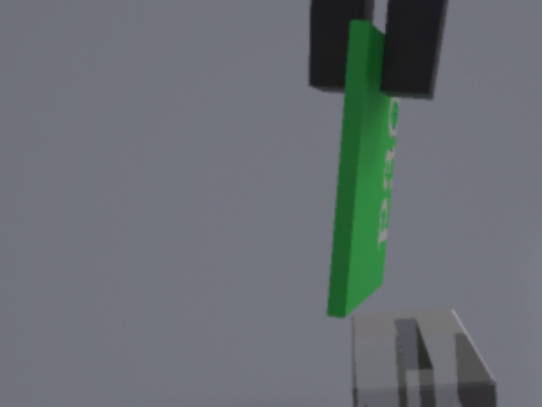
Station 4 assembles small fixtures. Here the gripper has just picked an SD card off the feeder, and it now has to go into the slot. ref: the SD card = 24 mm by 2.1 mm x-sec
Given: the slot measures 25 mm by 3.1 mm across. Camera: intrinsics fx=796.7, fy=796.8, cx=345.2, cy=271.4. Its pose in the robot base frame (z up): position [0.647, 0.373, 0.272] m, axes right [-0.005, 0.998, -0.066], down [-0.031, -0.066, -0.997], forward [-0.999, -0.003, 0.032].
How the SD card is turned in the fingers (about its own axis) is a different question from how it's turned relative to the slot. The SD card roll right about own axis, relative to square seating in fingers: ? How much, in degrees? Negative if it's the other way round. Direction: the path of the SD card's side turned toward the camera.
-3.6

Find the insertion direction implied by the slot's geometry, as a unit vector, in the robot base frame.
[-0.20, 0.01, -0.98]

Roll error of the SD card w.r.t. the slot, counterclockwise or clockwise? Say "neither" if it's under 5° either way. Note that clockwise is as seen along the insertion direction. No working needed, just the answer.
clockwise

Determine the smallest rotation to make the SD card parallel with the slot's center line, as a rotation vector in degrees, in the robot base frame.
[9, 0, -2]

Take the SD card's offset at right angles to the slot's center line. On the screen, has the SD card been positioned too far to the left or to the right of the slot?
It has been positioned too far to the left.

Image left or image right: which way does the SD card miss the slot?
Image left

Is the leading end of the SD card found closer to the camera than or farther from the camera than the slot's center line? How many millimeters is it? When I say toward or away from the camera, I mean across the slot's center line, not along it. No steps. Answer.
0.1 mm farther

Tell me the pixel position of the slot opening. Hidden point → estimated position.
(411, 341)

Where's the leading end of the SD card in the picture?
(357, 299)

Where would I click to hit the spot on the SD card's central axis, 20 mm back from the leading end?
(371, 138)

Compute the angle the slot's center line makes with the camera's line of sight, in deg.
75.1

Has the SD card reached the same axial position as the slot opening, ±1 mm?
no

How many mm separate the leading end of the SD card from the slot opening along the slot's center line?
5.8 mm

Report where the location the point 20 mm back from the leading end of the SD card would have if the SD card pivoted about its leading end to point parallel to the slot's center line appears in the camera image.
(346, 138)

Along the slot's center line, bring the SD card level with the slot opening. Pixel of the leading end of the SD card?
(360, 343)
